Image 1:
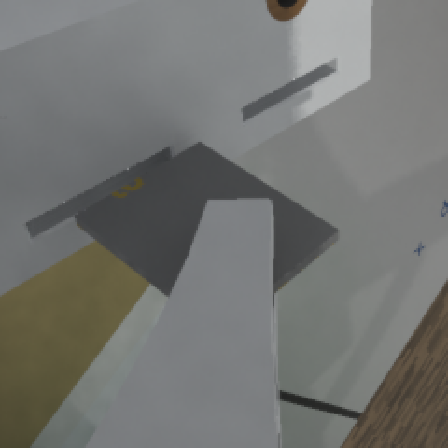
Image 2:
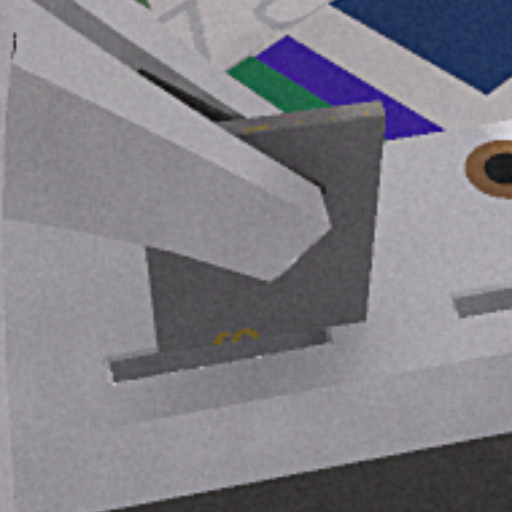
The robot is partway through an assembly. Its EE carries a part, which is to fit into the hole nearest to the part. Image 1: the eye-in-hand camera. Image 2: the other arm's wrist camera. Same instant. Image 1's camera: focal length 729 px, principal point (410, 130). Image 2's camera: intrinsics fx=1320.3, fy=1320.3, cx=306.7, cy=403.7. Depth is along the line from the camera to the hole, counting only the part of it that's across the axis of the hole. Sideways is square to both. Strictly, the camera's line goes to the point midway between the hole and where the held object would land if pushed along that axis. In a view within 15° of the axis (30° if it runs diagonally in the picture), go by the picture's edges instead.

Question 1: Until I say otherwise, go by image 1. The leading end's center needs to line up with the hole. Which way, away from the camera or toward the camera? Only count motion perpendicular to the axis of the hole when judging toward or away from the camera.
Toward
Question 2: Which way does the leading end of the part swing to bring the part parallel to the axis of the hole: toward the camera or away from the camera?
Away
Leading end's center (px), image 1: (141, 180)
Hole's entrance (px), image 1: (106, 191)
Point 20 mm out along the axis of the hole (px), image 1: (185, 252)
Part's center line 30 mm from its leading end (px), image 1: (274, 274)
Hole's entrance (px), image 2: (218, 349)
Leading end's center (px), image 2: (261, 331)
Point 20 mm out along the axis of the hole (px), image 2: (201, 226)
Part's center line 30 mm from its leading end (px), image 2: (259, 138)
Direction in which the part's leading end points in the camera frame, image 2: [-0.02, 0.57, 0.82]
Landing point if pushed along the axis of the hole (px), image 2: (262, 341)
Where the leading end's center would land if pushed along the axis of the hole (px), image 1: (134, 175)
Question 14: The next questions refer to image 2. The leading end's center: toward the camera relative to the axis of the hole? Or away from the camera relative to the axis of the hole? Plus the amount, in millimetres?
Away, 0.5 mm
